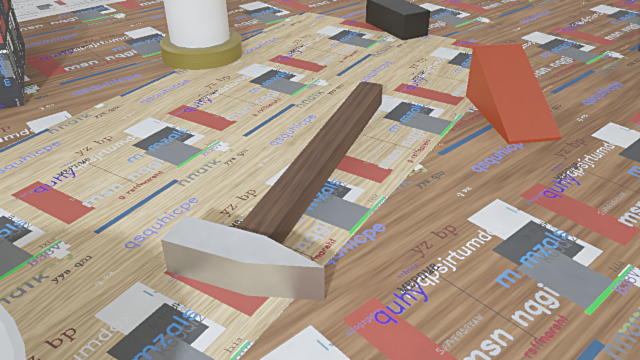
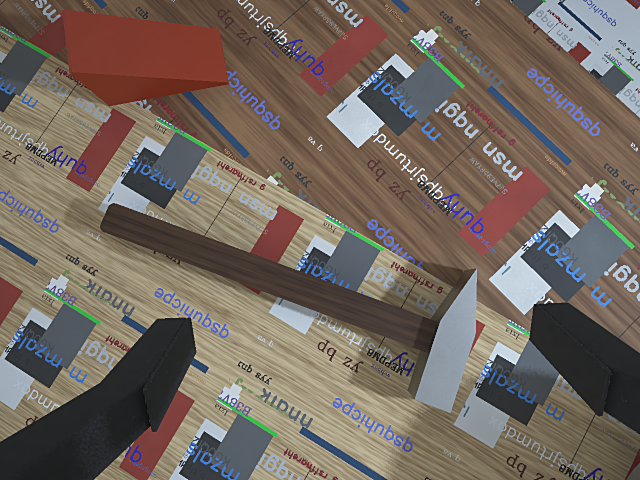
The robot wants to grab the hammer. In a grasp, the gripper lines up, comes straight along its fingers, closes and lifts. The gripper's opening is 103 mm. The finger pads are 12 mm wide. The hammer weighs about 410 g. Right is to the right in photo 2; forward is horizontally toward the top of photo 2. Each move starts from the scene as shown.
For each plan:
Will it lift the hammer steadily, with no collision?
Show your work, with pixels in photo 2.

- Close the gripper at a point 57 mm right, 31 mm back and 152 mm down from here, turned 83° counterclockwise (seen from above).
Open fingertips: (424, 434) and (431, 276)
Their height above the table: 22 mm
Way in: clear.
The fingers overlap it by 5 mm from their tips.
They meet a corner or a slope.
That's too steep for friction to hold.
Answer: No.

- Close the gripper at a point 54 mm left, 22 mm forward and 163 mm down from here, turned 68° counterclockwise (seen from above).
Open fingertips: (239, 343) and (291, 207)
Their height above the table: 11 mm
Way in: clear.
The fingers overlap it by 11 mm from their tips.
Width at the pads: 21 mm
Once gripped, the pads press on it head-on.
Weight: about 410 g
Center of mass: (418, 336)
That's more twist than the pads can resist.
Answer: No.
